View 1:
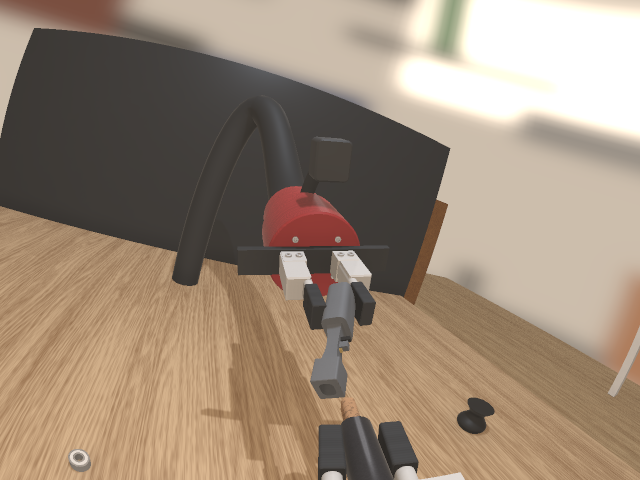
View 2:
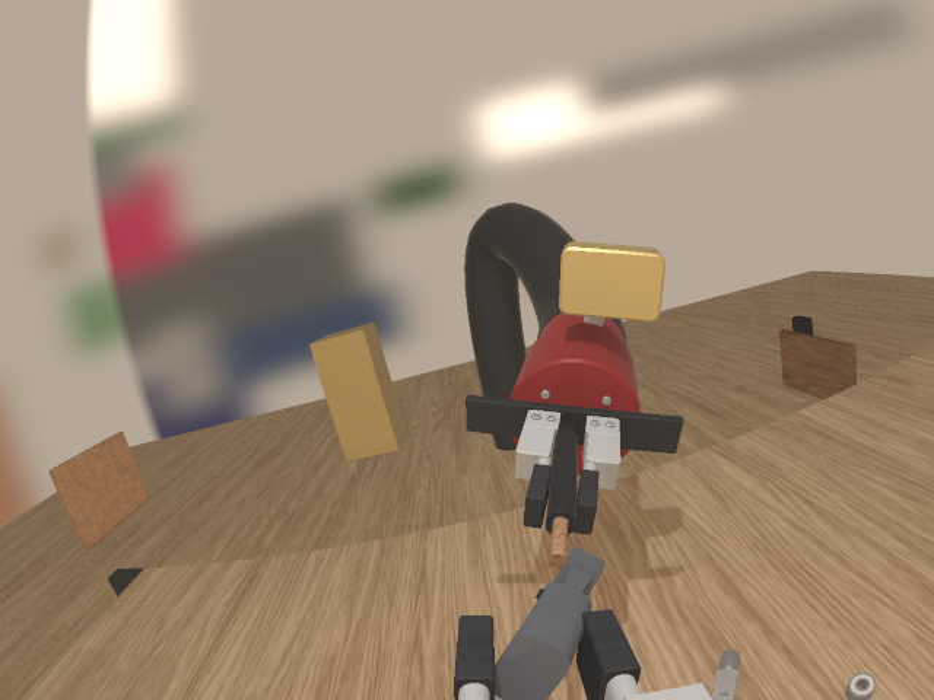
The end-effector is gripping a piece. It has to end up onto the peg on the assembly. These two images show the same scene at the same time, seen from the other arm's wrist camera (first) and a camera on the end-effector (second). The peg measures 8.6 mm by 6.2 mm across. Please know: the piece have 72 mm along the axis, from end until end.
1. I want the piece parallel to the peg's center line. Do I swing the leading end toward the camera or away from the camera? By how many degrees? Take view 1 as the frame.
toward, 26 deg

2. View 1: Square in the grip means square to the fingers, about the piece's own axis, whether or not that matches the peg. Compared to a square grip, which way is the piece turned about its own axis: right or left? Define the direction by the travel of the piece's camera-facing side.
left

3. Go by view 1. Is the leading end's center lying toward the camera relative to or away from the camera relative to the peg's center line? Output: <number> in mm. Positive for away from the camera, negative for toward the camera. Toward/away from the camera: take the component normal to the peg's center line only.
-6.4

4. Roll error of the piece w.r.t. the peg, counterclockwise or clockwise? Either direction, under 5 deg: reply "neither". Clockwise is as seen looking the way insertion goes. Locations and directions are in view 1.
clockwise

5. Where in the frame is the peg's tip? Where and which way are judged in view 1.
(347, 405)

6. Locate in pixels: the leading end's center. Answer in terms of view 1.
(327, 389)

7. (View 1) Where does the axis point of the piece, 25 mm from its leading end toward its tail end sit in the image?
(334, 350)

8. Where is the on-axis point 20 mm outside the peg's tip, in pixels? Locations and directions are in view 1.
(342, 386)

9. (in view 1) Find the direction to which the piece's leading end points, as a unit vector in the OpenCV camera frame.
[-0.15, 0.46, -0.87]

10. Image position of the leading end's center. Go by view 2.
(580, 570)

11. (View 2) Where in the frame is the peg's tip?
(557, 561)

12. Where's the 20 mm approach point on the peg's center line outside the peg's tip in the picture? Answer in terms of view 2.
(553, 602)

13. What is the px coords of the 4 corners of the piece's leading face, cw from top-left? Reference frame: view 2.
(574, 545), (605, 561), (585, 594), (555, 578)

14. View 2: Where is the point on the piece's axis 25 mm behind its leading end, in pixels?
(567, 596)

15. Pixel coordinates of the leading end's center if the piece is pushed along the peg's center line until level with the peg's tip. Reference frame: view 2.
(580, 555)

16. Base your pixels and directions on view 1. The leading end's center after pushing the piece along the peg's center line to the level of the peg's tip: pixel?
(329, 397)
